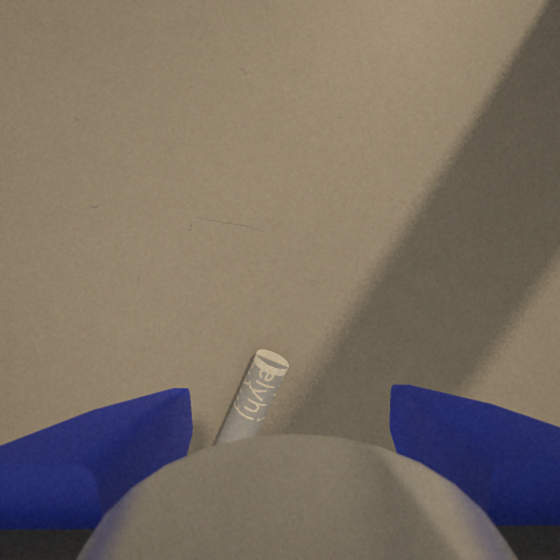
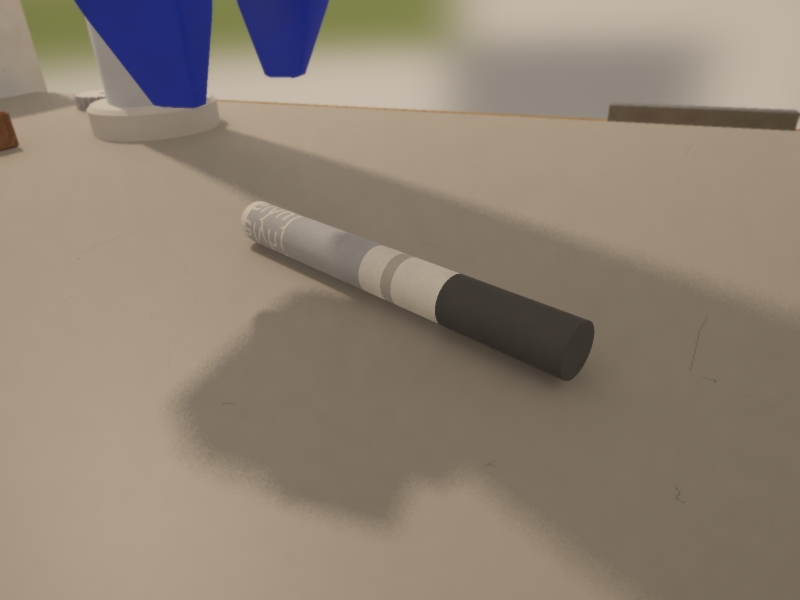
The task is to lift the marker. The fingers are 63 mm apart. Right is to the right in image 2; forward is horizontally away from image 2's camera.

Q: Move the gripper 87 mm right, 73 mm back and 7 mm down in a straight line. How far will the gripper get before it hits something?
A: All the way
